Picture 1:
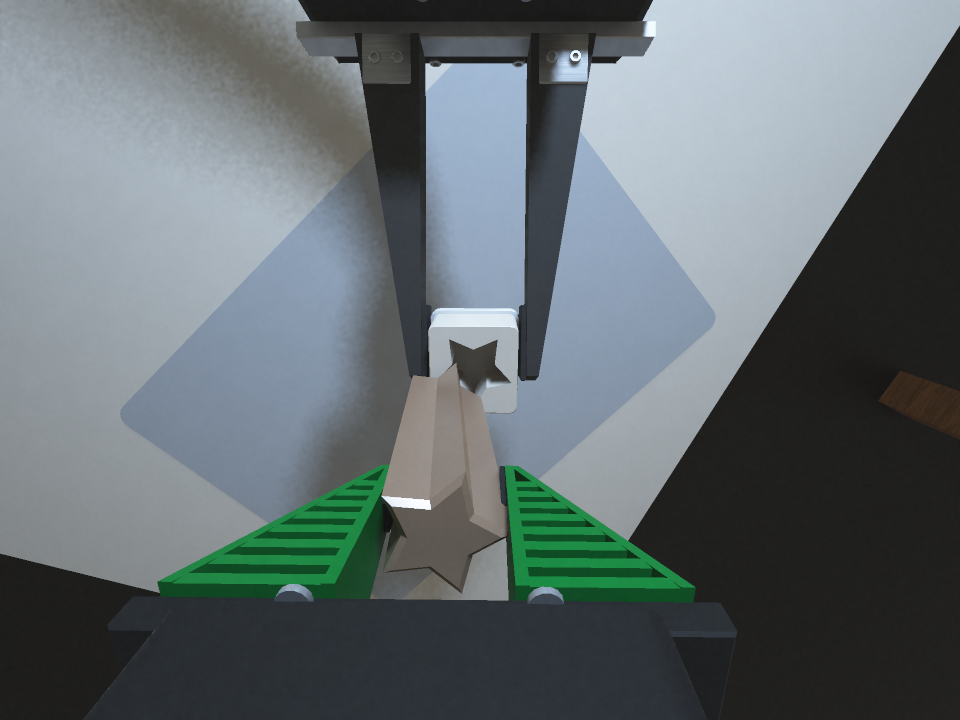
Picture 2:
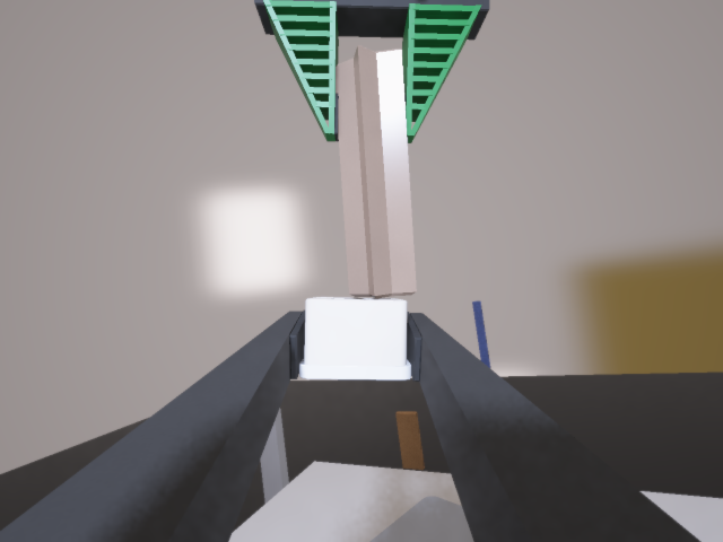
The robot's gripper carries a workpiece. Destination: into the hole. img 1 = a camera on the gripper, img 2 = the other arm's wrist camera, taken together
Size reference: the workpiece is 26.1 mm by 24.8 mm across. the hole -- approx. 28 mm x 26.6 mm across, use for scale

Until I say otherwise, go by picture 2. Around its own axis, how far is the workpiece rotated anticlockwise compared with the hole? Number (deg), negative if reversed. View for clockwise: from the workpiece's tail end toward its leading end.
15.9

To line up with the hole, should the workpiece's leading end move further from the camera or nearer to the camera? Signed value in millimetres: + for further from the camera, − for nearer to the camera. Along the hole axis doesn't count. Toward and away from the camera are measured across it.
-10

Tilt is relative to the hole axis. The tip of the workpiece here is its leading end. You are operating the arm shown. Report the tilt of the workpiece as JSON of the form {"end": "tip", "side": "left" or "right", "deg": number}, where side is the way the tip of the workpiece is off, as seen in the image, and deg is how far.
{"end": "tip", "side": "right", "deg": 4.7}

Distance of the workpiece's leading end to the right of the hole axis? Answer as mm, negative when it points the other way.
11

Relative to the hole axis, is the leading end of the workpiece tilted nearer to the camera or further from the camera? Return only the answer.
further

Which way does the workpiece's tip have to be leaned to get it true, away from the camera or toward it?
Toward
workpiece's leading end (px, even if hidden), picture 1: [443, 396]
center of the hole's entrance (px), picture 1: [473, 371]
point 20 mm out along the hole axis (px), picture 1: [471, 391]
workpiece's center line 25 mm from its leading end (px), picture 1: [443, 420]
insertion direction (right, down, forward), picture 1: [0.01, -0.30, 0.95]
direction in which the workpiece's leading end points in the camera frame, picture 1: [-0.08, -0.22, 0.97]
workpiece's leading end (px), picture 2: [385, 295]
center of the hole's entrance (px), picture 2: [356, 298]
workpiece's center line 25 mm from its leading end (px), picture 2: [380, 229]
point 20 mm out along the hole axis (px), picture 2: [357, 242]
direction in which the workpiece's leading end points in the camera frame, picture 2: [0.07, 1.00, 0.03]
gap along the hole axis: 1 mm
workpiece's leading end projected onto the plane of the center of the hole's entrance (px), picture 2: [385, 298]
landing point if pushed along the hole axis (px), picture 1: [444, 394]

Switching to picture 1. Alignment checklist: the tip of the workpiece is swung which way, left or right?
left

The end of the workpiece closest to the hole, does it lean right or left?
It leans left.
